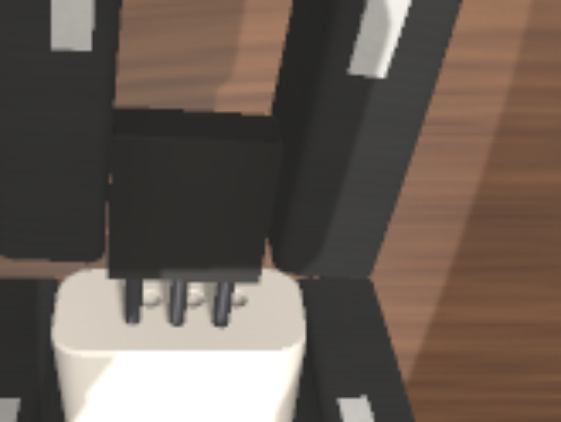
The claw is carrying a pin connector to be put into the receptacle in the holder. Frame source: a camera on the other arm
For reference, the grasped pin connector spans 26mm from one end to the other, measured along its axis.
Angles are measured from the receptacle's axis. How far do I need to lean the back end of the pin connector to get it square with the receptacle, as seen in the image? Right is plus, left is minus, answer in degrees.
-5°

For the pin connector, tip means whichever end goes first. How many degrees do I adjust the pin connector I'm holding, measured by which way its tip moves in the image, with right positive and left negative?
5°

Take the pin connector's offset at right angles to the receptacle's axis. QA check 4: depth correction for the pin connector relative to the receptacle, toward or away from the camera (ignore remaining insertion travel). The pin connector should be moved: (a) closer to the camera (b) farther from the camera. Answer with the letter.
b

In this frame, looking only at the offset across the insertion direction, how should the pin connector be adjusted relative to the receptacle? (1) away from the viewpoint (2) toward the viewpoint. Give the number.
1

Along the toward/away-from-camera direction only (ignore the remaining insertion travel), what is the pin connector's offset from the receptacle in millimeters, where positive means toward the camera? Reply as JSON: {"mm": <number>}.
{"mm": 4.3}

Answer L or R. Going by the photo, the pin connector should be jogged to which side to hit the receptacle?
R

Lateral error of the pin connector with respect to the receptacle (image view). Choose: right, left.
Left

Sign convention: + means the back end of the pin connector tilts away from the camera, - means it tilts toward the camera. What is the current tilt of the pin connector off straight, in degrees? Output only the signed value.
+3

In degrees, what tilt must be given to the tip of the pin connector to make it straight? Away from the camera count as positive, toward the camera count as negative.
+3°
